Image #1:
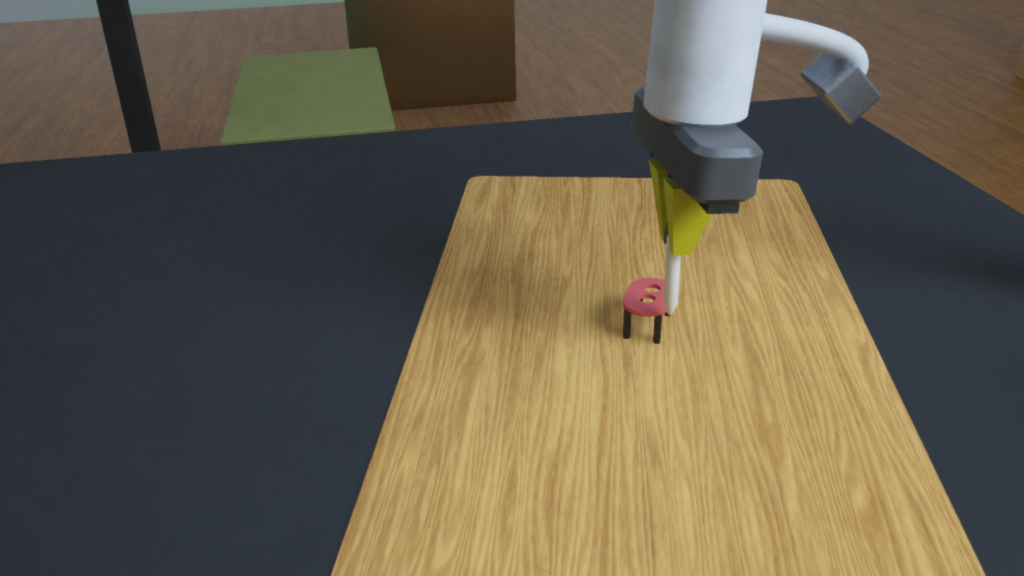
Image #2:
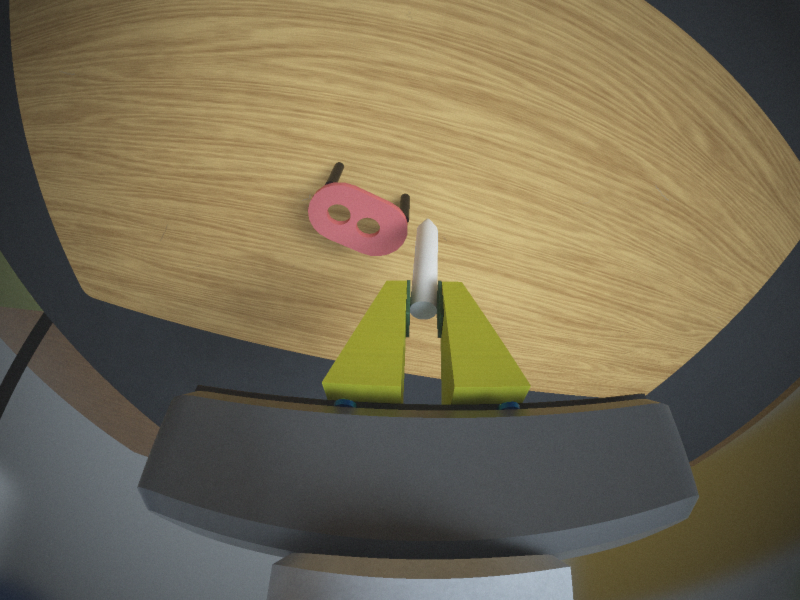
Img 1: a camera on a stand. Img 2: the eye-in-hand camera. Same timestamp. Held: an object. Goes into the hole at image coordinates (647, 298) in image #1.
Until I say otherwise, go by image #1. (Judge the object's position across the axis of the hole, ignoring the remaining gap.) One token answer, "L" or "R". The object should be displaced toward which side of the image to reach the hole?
L
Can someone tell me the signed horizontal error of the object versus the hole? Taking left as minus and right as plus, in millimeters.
+15.0 mm
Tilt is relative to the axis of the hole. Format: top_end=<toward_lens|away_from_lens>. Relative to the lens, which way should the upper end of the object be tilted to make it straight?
top_end=toward_lens
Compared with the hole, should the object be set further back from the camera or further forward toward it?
Further back
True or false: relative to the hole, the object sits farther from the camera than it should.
False
